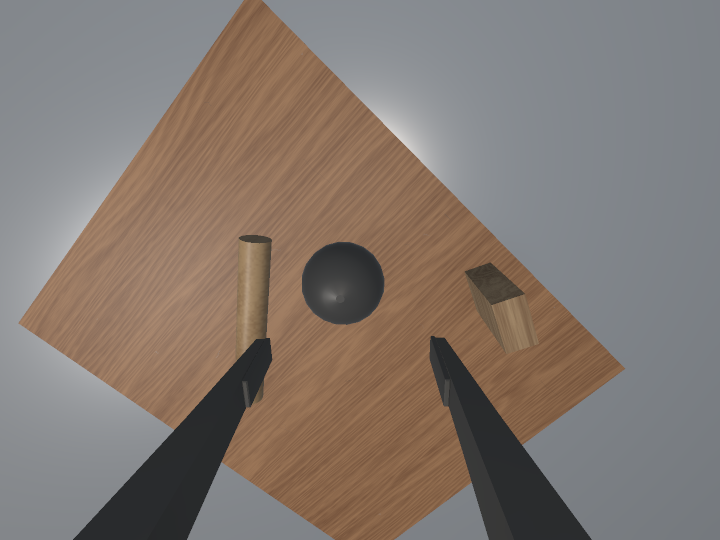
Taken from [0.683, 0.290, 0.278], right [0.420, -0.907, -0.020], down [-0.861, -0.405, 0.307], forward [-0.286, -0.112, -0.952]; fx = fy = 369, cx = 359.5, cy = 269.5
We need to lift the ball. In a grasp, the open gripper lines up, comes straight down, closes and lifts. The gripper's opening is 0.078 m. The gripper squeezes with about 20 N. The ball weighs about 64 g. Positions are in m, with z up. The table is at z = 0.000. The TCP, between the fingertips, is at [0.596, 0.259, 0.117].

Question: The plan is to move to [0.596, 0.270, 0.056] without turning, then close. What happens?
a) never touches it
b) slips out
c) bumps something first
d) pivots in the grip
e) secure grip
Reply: b

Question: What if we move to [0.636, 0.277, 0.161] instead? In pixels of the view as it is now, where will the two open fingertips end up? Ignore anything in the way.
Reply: [231, 301] and [460, 298]

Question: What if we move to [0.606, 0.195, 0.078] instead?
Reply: [391, 342] and [522, 341]

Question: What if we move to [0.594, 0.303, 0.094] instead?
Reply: [204, 298] and [347, 296]

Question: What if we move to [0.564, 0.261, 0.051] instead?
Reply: [275, 336] and [388, 335]

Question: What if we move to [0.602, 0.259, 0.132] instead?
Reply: [267, 355] and [441, 353]

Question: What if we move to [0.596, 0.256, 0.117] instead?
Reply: [275, 350] and [434, 349]

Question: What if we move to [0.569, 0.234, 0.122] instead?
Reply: [296, 415] and [449, 414]

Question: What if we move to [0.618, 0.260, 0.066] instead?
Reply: [302, 276] and [430, 274]
